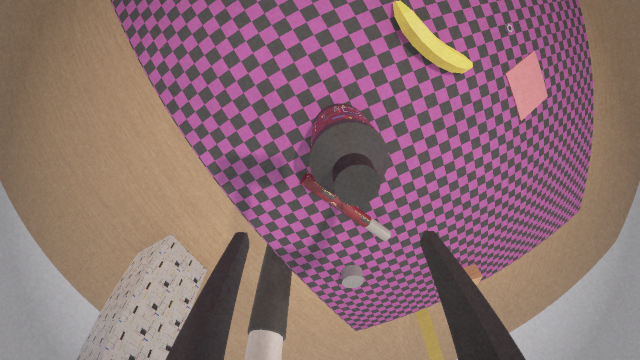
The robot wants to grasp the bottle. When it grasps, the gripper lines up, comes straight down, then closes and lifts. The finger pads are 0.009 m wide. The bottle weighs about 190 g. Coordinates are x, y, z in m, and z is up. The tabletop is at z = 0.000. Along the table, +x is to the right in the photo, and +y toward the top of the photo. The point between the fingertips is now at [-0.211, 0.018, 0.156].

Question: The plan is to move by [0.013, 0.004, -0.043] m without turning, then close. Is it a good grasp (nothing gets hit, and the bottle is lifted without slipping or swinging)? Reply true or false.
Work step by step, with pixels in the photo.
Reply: Open fingertips: [283, 186] and [416, 187]
Their height above the table: 0.113 m
Way in: clear.
The fingers overlap it by 0.007 m from their tips.
Width at the pads: 0.027 m
Once gripped, the pads press on it head-on.
Weight: about 190 g
Center of mass: [345, 146], 0.005 m horizontally from the middle of where it's gripped
The pads can hold that.
Answer: true
